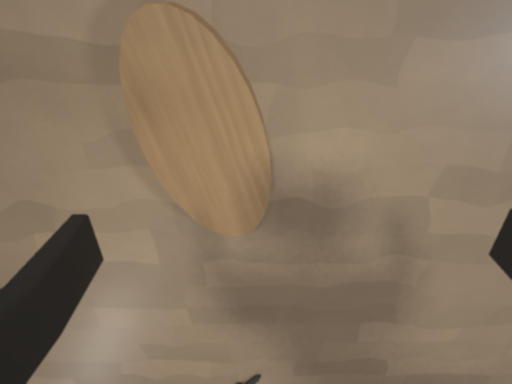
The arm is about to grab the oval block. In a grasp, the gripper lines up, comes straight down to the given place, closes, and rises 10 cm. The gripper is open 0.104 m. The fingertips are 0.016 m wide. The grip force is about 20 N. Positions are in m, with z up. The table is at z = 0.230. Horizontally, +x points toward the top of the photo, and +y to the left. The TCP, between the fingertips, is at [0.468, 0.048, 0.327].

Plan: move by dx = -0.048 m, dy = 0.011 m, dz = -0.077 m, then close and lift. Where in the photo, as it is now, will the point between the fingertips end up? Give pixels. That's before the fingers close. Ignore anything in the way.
[254, 213]

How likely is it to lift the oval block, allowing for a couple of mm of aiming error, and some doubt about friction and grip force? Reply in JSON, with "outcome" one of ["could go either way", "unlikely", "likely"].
{"outcome": "unlikely"}
